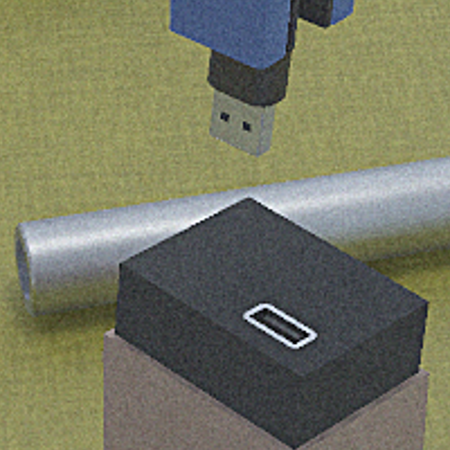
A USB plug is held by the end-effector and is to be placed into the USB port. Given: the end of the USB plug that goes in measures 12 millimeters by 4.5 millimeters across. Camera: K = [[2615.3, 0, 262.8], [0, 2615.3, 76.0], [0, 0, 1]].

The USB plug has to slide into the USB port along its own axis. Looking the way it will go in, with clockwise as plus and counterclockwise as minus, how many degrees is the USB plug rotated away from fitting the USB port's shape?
-7°
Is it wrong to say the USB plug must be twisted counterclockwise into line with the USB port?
Yes
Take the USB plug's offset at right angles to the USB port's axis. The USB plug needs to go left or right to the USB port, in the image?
Right
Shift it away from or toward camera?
Toward
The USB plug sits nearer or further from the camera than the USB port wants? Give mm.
Further, 9.0 mm.
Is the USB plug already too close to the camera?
No
